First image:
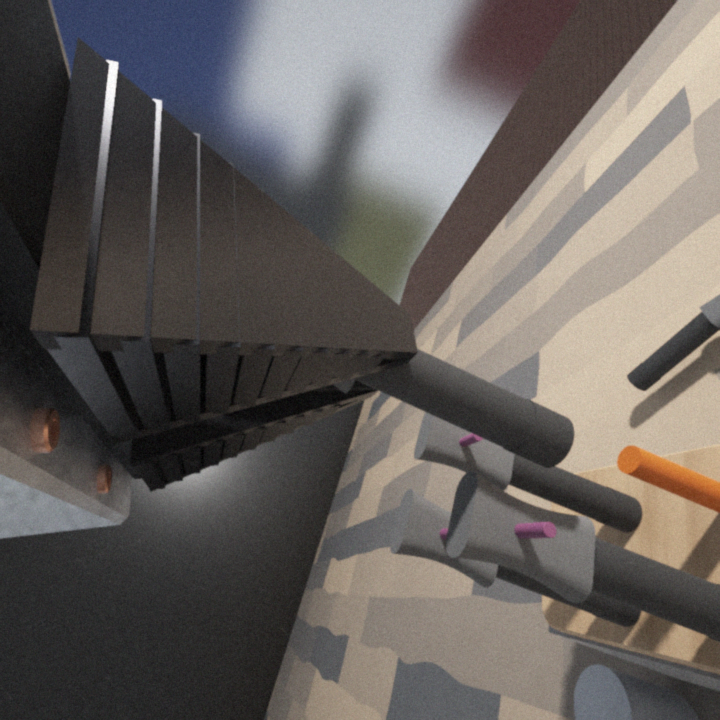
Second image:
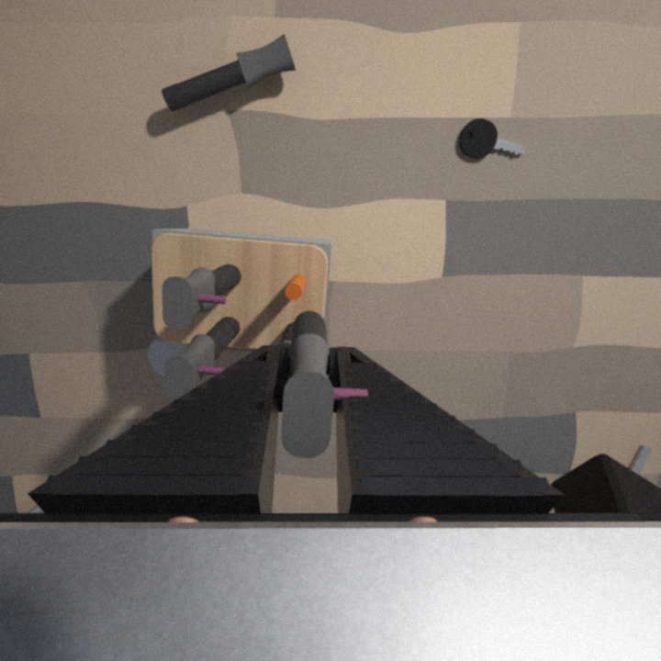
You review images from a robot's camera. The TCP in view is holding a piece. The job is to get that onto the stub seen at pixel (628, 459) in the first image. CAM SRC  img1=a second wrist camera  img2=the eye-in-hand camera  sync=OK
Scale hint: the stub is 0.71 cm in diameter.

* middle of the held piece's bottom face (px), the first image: (555, 442)
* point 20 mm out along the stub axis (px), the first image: (557, 428)
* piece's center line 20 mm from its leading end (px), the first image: (472, 404)
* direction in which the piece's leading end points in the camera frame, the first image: [0.90, 0.41, 0.14]
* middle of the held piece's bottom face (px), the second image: (309, 326)
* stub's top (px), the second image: (293, 291)
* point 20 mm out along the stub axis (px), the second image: (289, 300)
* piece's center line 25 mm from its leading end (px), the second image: (309, 345)
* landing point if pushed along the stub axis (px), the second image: (312, 311)
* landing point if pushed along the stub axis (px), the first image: (659, 485)

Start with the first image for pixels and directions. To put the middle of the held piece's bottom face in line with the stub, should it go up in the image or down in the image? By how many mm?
3 mm up

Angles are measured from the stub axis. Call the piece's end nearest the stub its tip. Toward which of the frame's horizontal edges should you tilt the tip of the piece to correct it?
Toward the top edge

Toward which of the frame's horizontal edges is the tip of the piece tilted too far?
Toward the bottom edge

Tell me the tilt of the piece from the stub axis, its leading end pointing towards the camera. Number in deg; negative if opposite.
-1

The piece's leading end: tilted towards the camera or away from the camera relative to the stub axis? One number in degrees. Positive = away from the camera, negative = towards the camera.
1

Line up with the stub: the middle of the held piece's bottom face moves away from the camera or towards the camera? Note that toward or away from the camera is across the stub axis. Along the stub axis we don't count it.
away

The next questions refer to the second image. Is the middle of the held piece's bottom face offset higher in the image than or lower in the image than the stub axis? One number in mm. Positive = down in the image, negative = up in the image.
8

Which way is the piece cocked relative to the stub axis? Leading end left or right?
left
